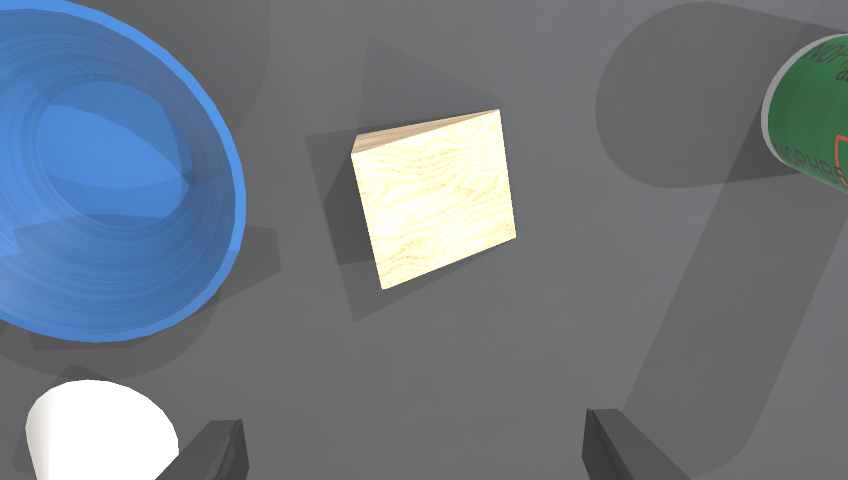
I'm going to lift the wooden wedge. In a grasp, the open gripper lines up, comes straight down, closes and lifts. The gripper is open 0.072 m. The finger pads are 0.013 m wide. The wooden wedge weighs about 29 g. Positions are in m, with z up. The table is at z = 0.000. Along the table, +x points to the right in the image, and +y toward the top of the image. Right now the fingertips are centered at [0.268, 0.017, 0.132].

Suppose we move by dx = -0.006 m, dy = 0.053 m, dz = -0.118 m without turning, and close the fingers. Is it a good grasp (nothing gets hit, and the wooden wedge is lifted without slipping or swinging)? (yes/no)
no

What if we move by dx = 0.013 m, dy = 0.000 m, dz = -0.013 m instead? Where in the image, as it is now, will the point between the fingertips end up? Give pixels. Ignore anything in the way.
[472, 399]

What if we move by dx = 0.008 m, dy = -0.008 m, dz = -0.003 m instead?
[449, 457]

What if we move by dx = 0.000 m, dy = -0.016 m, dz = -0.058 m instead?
[413, 353]

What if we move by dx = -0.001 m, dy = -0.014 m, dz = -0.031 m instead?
[409, 400]

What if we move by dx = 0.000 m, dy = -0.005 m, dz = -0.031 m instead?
[413, 371]

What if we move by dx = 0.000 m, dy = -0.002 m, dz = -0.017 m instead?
[414, 397]
